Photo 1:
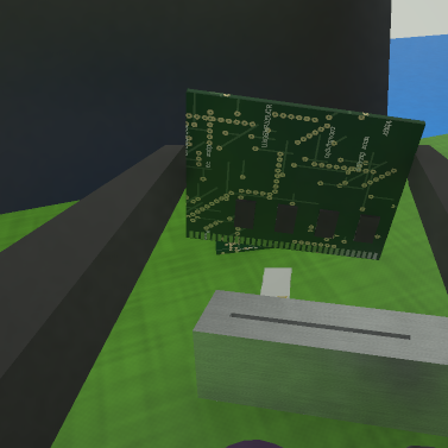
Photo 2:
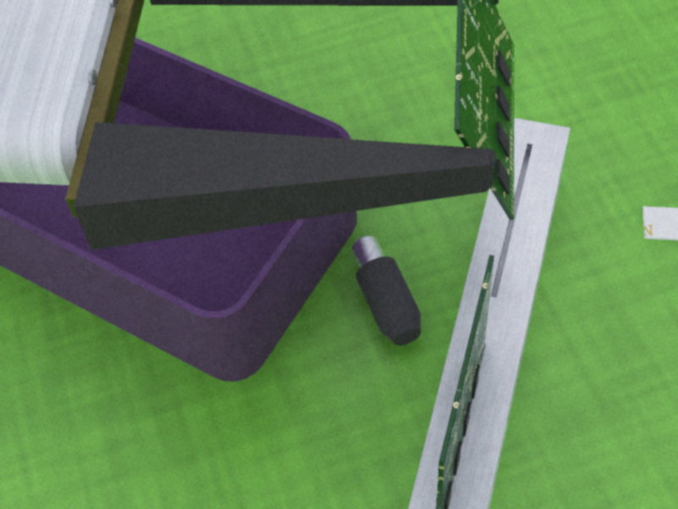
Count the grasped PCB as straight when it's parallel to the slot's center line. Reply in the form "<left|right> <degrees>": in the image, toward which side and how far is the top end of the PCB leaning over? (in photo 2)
left 17.8

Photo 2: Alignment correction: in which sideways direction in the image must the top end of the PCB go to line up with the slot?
Right

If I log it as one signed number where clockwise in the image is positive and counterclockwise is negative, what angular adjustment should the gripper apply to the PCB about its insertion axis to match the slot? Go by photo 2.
10.0°

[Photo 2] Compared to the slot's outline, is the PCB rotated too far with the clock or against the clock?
against

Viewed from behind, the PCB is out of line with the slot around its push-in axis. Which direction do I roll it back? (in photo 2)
Clockwise

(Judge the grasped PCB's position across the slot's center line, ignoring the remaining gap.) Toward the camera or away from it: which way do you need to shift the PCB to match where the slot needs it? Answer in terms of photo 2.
Toward

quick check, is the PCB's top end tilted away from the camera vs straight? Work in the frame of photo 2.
no

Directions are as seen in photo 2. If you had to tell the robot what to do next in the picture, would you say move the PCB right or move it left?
I'd say move it right.

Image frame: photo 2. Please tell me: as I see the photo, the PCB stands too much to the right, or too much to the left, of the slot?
Too much to the left
